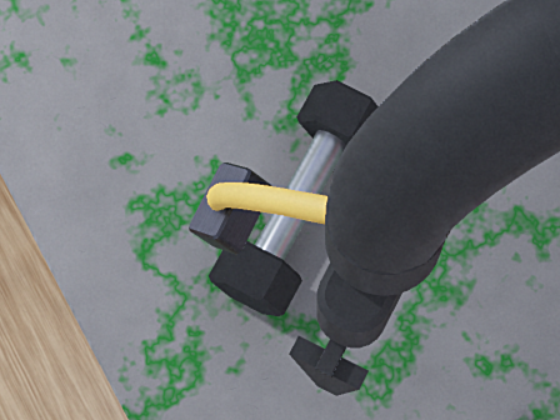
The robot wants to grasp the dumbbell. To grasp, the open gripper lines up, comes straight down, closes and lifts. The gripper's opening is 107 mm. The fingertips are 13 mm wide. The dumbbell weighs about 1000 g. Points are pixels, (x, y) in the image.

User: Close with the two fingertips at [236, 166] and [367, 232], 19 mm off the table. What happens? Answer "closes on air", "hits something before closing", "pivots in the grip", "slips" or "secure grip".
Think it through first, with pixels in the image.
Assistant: Way in: clear.
The fingers overlap it by 19 mm from their tips.
Width at the pads: 23 mm
Once gripped, the pads press on it head-on.
Weight: about 1000 g
Center of mass: [299, 198], 2 mm horizontally from the middle of where it's gripped
The pads can hold that.
Answer: secure grip
